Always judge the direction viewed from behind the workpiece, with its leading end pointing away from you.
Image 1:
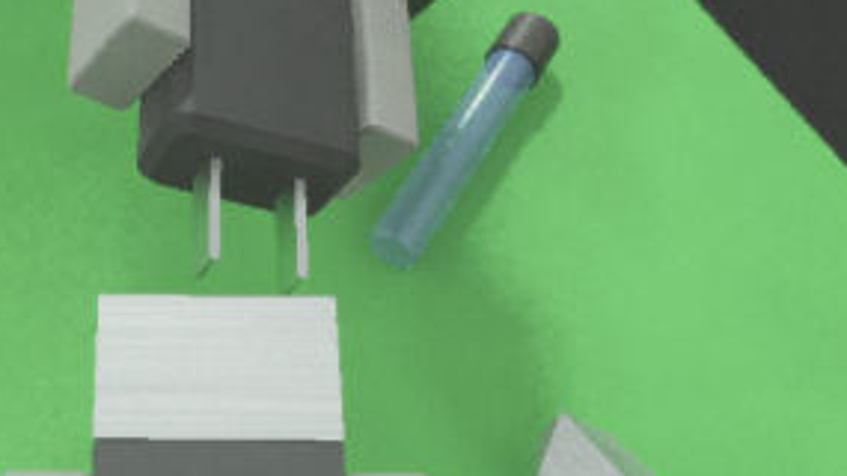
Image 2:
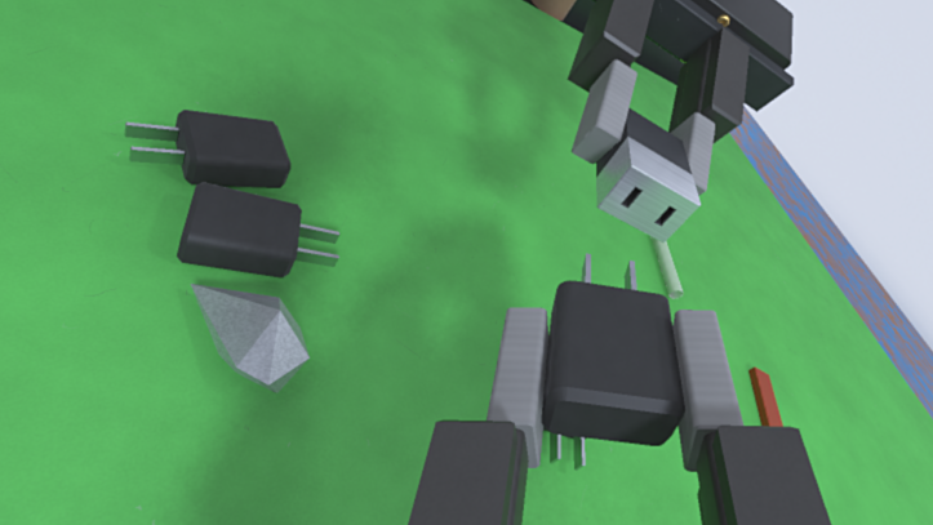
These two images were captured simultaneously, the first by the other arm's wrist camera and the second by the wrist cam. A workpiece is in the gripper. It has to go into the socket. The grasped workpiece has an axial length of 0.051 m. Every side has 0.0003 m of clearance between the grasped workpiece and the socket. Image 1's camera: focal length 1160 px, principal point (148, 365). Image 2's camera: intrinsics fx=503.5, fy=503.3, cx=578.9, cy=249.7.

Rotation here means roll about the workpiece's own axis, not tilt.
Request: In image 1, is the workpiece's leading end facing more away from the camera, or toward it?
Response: toward

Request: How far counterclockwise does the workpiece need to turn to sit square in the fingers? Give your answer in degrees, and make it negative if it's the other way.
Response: +11

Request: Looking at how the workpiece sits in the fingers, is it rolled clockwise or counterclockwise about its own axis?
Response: clockwise
